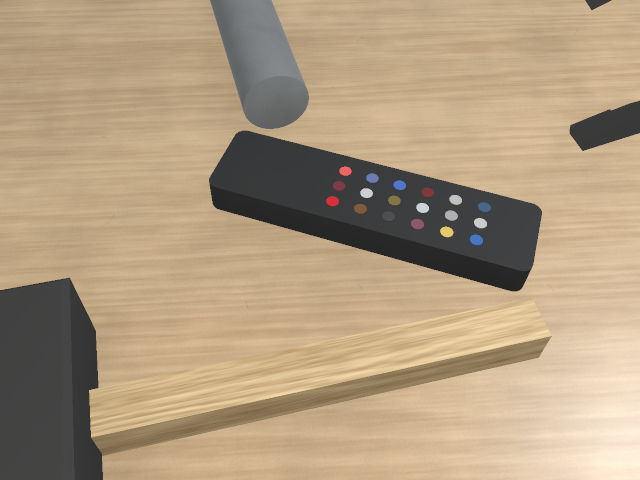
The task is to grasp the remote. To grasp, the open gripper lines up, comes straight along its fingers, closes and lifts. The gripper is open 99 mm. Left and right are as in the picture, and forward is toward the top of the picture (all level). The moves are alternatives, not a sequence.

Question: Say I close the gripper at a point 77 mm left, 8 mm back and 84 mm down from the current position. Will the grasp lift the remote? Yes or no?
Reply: No

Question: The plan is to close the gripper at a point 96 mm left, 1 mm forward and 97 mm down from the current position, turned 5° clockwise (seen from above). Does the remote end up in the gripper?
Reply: Yes

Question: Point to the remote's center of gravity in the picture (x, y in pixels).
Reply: [371, 206]

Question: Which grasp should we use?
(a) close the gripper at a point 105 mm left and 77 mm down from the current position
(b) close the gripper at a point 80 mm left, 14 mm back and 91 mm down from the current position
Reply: (b)

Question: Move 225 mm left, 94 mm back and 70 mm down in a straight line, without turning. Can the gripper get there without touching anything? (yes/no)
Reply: no
